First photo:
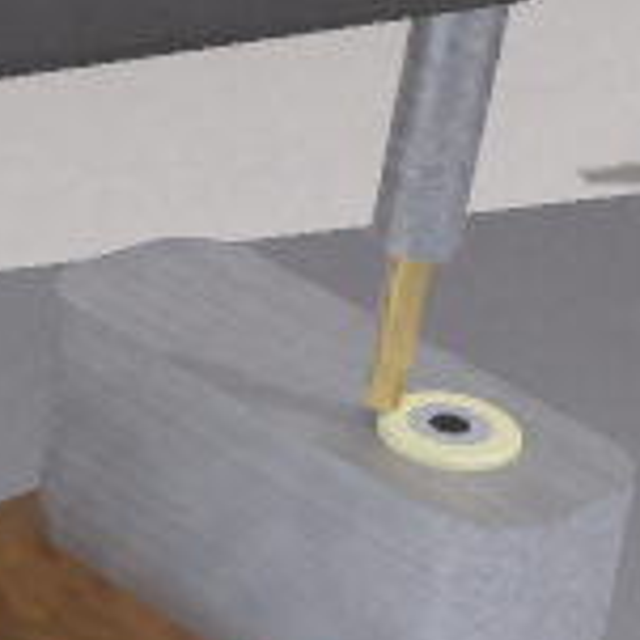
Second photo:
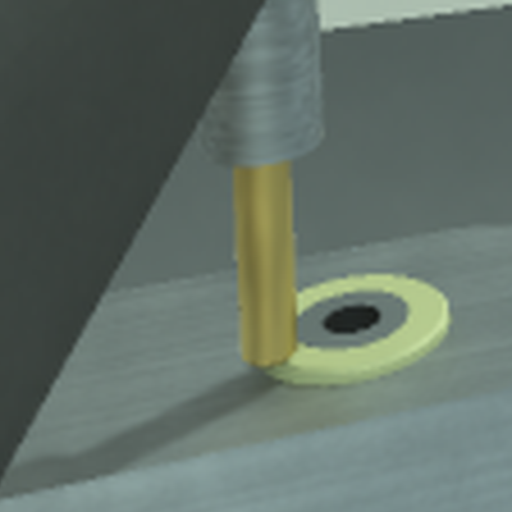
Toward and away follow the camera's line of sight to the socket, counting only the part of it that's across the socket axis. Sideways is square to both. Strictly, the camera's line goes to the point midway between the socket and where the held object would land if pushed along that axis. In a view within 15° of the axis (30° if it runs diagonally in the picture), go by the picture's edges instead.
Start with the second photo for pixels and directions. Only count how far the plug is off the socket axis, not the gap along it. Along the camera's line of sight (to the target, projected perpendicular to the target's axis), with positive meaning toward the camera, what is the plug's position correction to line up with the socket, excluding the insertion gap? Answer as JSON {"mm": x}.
{"mm": -4}

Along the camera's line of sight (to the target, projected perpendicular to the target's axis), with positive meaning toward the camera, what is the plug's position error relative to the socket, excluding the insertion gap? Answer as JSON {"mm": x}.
{"mm": 4}

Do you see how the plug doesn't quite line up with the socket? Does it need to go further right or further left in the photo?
It needs to go further right.

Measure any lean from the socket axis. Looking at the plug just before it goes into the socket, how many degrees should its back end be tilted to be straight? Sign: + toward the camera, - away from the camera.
+2°

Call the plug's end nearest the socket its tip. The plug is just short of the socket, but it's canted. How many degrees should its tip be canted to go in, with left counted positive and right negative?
-2°

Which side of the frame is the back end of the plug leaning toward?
Right

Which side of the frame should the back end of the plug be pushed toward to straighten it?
Left
